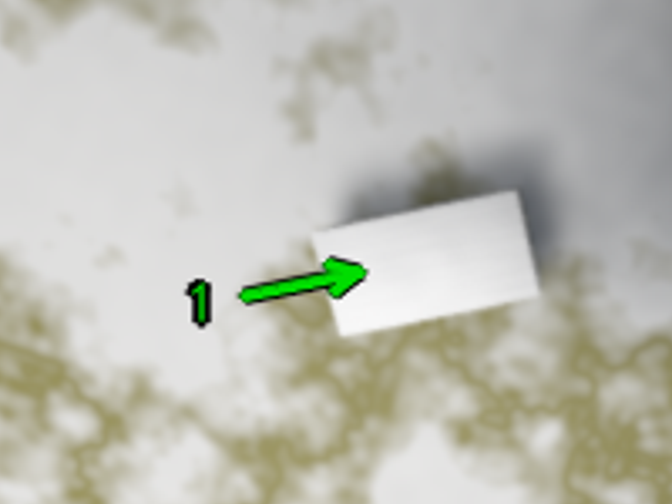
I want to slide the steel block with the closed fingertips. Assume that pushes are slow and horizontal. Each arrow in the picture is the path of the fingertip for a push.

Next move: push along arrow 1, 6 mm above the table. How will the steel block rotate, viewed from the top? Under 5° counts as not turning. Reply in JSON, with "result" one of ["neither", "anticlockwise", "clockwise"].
{"result": "neither"}
